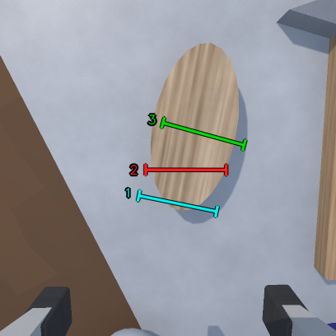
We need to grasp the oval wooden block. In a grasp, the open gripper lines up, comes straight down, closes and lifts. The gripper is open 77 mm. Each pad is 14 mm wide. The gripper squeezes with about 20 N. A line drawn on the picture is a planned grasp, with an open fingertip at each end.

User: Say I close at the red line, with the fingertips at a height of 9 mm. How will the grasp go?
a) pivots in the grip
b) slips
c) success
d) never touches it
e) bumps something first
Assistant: c
